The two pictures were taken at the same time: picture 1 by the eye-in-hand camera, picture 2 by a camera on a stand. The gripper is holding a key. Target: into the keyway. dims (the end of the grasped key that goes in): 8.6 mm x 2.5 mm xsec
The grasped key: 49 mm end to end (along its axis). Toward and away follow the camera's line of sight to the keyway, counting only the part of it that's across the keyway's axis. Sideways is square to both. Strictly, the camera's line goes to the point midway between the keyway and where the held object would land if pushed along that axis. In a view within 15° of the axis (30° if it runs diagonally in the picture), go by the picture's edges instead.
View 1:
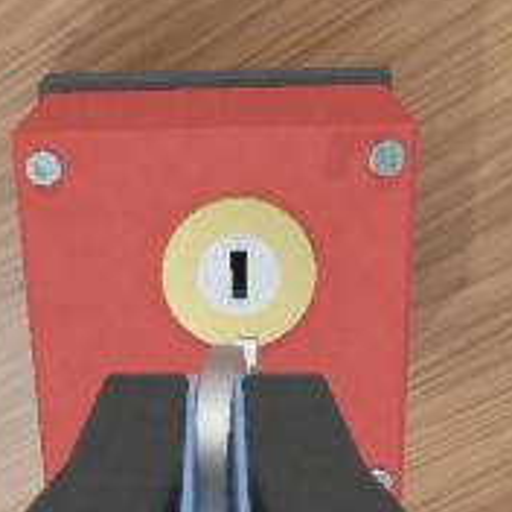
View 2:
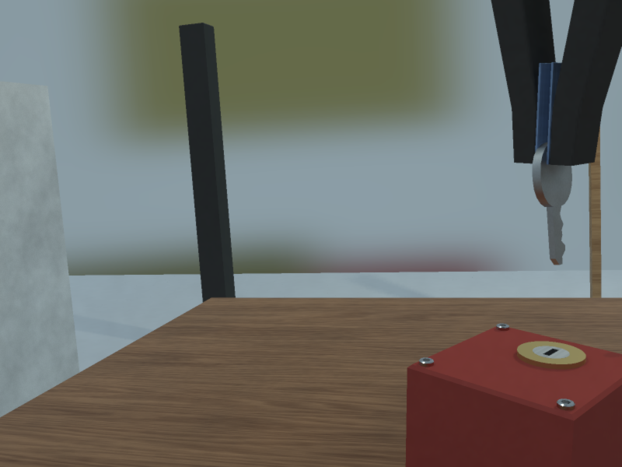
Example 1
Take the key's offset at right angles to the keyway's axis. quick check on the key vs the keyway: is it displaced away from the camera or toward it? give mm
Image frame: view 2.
toward the camera, 0.8 mm
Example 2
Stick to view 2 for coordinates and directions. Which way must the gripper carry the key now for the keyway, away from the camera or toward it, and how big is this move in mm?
Away from the camera, 0.8 mm.
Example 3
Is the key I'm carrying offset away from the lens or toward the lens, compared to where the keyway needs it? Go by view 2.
It's offset toward the lens.
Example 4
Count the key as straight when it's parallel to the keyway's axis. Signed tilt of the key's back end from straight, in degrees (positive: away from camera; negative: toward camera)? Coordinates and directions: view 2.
+3°
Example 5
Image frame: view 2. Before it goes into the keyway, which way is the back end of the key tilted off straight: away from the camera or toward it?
The back end is tilted 3° away from the camera.
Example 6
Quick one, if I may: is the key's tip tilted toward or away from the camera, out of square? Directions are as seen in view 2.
Toward
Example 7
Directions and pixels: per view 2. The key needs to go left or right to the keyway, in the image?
Left
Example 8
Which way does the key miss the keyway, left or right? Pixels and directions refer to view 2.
right
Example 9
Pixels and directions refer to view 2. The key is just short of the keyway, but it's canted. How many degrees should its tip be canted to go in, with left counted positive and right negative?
+6°
